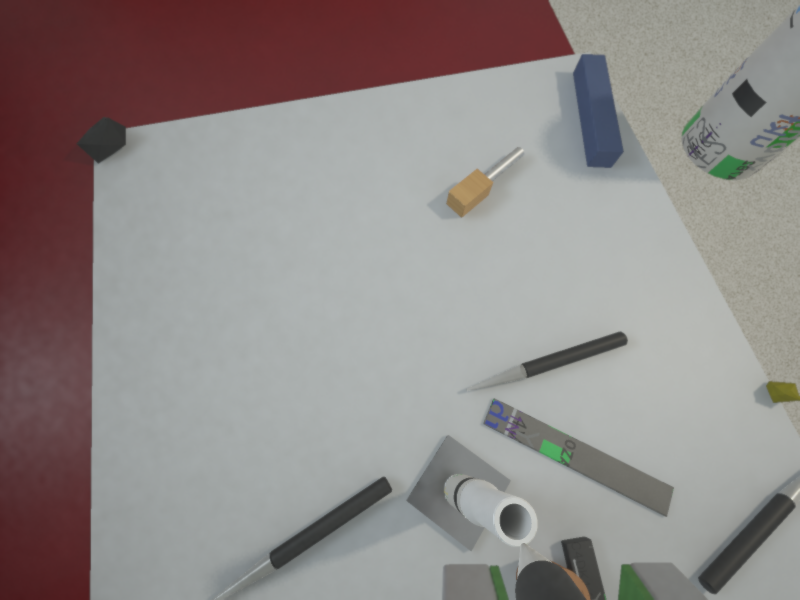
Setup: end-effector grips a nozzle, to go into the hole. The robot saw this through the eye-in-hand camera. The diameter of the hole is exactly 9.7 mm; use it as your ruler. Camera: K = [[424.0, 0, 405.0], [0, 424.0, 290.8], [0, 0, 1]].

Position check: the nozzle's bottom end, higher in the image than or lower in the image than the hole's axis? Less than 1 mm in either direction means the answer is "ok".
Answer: Lower

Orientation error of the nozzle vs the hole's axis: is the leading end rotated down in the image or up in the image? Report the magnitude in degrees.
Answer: 0°

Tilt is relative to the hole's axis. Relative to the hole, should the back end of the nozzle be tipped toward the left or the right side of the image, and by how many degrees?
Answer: Toward the right side, 11 degrees

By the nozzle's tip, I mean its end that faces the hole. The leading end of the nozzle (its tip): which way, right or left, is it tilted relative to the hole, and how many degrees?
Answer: Right, 11°

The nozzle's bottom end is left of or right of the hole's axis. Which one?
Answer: Left

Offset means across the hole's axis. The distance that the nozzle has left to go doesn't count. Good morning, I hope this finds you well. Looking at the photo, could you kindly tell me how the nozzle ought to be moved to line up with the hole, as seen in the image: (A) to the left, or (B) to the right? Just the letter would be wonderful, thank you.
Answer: B
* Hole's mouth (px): (515, 521)
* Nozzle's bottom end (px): (524, 547)
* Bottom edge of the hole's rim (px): (517, 540)
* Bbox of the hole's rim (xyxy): [499, 503, 531, 540]
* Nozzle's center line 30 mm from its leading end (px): (540, 582)
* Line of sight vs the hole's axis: 16°
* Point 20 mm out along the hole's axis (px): (537, 533)
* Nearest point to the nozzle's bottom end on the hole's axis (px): (548, 539)
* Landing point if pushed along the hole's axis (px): (496, 527)
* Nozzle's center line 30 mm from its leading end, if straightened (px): (576, 584)
